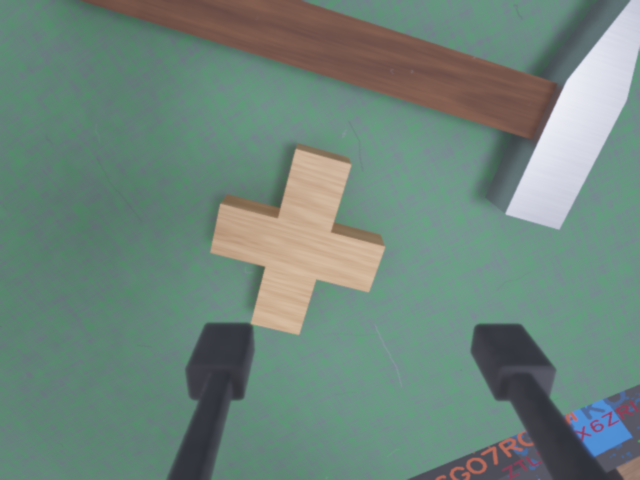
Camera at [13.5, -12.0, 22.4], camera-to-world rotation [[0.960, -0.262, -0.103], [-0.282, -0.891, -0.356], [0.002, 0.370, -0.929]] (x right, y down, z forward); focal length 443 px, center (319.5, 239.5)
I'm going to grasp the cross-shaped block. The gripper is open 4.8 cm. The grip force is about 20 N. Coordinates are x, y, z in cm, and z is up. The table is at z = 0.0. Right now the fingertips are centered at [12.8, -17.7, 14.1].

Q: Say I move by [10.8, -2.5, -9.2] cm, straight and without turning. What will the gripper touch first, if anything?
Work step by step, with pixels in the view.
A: Path of the gripper's tip: [363, 338] to [613, 193]
Height above the table: 14.1 cm to 4.9 cm
Nothing is in the way.
Answer: Nothing

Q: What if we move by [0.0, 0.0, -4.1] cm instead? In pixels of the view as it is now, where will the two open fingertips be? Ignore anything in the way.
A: [272, 260] and [428, 261]

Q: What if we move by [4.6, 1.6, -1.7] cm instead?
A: [427, 192] and [632, 193]

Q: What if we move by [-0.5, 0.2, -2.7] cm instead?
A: [245, 279] and [419, 280]

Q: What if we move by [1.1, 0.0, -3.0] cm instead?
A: [304, 267] and [474, 267]
